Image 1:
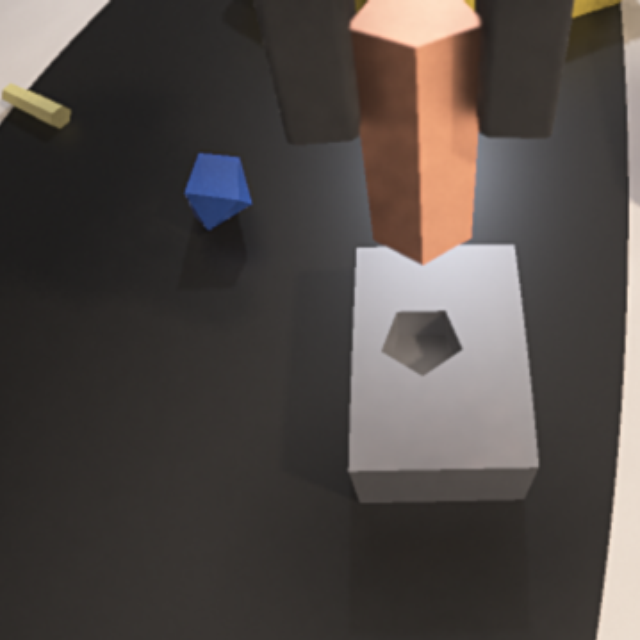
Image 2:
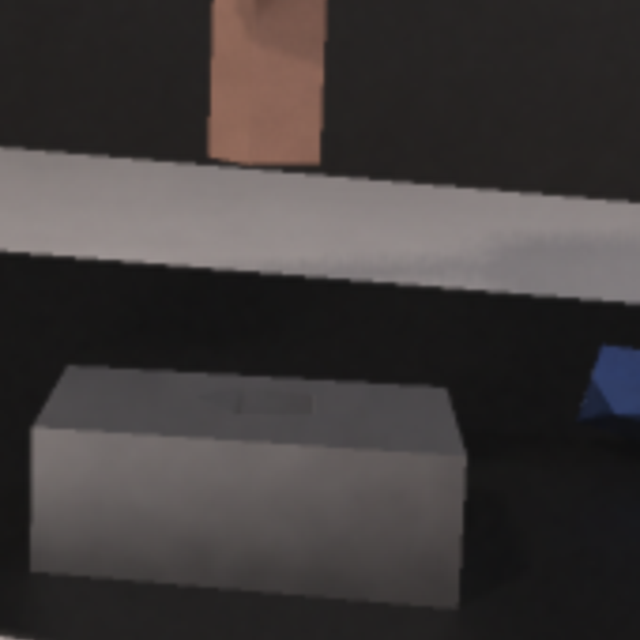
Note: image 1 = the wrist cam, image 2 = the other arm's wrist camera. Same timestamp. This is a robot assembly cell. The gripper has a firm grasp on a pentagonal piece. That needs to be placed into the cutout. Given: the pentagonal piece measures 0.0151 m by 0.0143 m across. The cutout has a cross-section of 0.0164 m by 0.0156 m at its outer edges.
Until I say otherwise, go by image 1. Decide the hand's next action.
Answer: It's lined up and straight, so slide it straight in.
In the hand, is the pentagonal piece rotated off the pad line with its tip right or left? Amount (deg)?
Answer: 0°
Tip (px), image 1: x=421, y=227
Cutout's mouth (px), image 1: x=421, y=339
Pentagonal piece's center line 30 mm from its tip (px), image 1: x=417, y=68
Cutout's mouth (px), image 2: x=260, y=400
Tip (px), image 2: x=269, y=158
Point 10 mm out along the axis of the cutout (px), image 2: x=263, y=328
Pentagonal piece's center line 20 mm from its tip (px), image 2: x=275, y=7
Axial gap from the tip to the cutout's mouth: 33.2 mm
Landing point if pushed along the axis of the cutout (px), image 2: x=260, y=401
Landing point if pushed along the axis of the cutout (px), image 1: x=424, y=339
